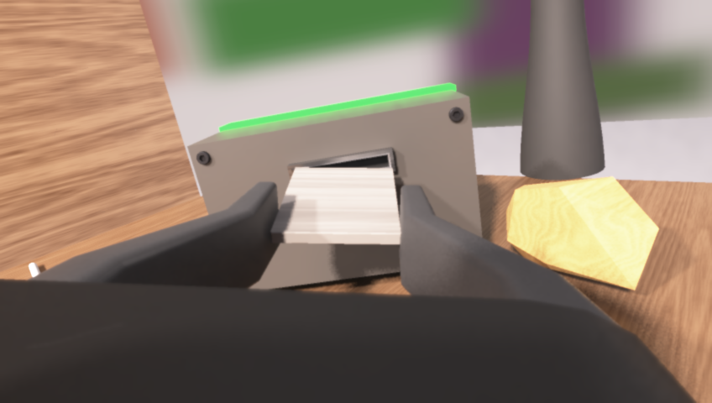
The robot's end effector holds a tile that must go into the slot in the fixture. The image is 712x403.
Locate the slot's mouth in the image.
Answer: x=341, y=168
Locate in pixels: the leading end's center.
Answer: x=343, y=172
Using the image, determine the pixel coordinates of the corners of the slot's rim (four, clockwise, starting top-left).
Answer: x=293, y=170, x=387, y=154, x=389, y=166, x=295, y=182
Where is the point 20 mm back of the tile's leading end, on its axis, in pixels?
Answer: x=340, y=197
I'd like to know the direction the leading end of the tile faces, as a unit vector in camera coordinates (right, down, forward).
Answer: [0.03, -0.47, 0.88]
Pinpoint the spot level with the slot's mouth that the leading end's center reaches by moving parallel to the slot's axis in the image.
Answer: x=345, y=168
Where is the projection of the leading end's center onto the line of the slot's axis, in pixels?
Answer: x=339, y=172
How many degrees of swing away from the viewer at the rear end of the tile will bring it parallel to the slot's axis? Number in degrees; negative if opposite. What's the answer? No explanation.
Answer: -8
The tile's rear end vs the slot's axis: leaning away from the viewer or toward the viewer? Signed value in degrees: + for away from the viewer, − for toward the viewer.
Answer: 8
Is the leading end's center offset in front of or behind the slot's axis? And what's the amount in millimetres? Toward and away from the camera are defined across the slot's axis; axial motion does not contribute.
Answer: 0.6 mm in front
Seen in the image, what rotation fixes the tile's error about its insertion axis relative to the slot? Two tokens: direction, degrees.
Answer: anticlockwise 10
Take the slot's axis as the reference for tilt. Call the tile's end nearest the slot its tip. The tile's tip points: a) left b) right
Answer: a
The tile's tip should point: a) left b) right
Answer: b
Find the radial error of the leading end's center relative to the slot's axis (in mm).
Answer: 1.6
